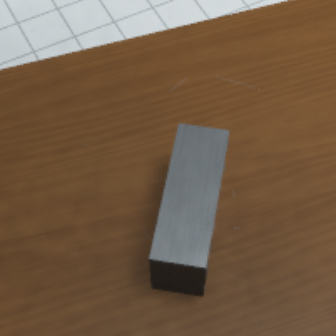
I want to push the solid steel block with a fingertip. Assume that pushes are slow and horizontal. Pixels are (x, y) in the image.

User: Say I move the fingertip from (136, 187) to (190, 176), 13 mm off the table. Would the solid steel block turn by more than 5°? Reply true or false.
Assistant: true

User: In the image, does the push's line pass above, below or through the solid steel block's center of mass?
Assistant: Above it

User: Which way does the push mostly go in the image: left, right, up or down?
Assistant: right
